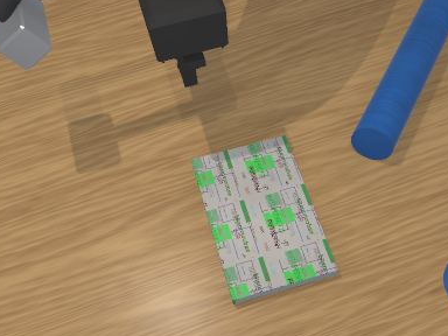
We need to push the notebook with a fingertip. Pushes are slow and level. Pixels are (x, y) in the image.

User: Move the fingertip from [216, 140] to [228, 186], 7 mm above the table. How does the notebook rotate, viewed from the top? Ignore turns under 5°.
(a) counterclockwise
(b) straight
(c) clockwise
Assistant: a
